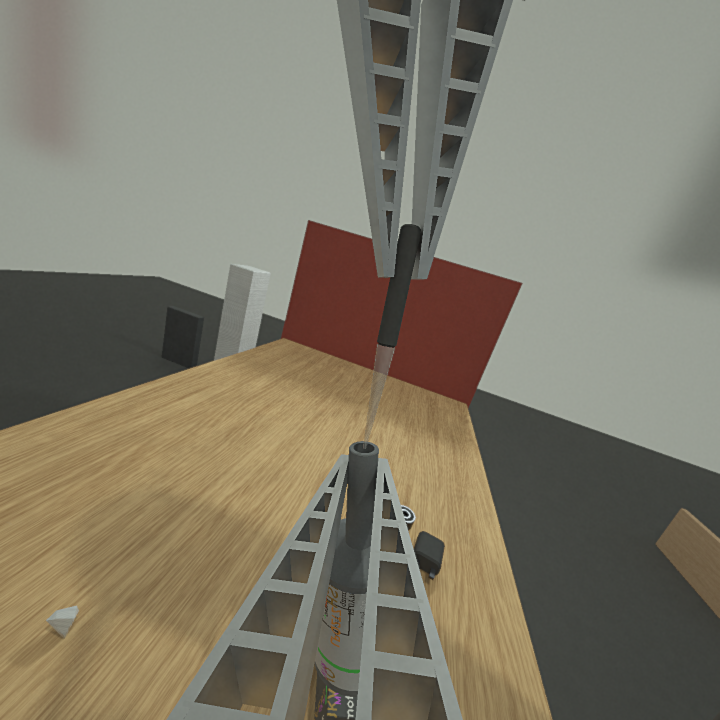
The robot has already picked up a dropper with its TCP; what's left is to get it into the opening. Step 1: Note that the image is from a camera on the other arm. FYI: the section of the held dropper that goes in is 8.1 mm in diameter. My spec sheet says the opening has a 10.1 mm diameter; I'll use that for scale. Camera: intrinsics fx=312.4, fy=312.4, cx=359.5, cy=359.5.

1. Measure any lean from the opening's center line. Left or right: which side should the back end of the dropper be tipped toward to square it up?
Left
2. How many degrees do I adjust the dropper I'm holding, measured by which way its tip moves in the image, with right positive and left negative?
8.4°
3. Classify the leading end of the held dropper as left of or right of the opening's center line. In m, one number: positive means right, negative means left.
0.000
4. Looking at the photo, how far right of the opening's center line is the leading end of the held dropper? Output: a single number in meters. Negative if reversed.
0.000
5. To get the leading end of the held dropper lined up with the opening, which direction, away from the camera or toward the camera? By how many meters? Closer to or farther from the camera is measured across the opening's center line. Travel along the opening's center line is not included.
away, 0.001 m
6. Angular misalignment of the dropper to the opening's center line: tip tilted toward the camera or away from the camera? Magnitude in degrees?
toward, 3.5°
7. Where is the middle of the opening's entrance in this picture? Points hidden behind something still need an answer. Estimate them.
(364, 447)
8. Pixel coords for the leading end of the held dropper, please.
(364, 448)
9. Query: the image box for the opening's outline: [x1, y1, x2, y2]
[353, 442, 374, 453]
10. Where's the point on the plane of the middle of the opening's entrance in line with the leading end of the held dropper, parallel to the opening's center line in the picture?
(364, 448)
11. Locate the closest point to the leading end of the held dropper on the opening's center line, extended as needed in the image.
(364, 447)
